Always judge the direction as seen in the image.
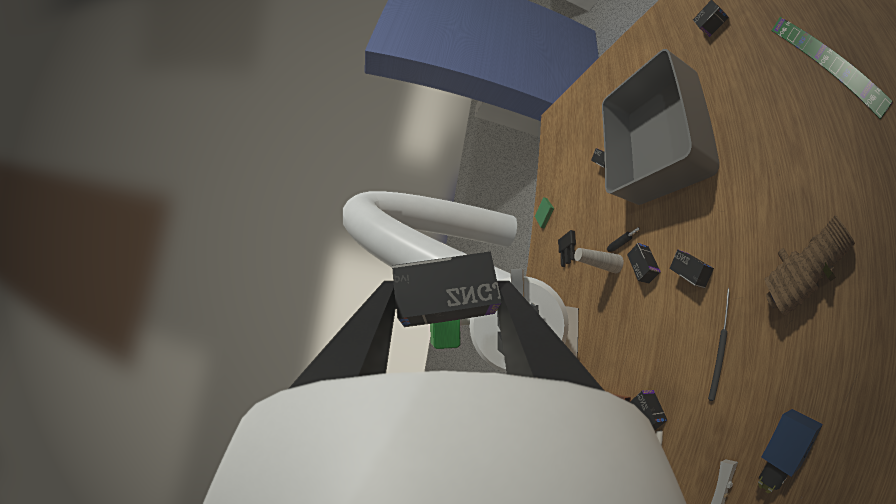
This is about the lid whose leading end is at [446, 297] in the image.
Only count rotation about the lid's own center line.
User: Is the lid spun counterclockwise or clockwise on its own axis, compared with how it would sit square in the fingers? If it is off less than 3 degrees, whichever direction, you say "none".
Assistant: Counterclockwise
